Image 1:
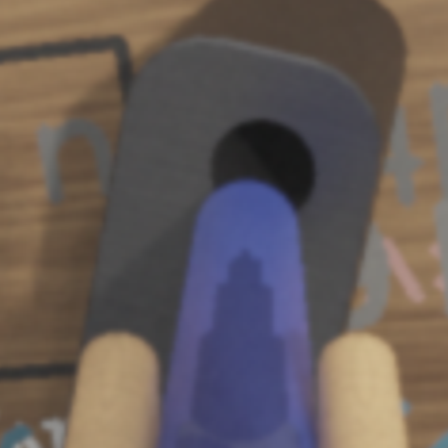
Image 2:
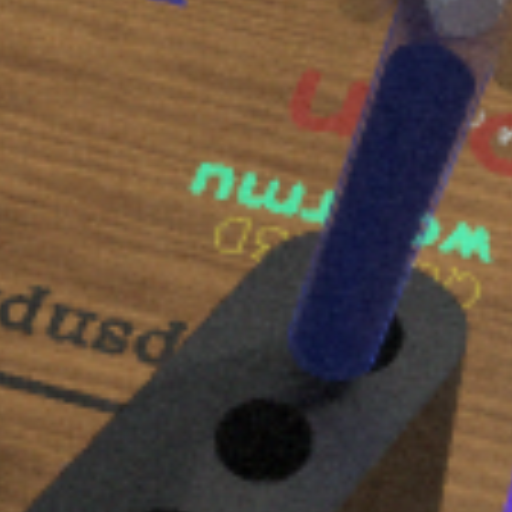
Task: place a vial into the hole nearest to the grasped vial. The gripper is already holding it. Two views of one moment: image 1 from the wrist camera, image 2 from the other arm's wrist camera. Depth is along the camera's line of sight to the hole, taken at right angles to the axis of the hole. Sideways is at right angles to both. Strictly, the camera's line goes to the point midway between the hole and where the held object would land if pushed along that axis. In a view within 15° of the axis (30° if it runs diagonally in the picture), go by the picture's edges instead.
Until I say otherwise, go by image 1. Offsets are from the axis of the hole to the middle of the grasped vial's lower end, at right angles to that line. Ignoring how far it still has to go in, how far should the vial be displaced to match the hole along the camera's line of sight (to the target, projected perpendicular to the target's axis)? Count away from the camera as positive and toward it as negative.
-6.9 mm
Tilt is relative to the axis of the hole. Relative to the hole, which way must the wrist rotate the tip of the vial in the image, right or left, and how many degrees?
Right, 6 degrees
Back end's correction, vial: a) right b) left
b
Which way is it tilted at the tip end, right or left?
left
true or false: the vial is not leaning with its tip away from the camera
false
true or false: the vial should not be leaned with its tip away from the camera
true
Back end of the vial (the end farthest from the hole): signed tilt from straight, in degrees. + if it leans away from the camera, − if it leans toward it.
-9°
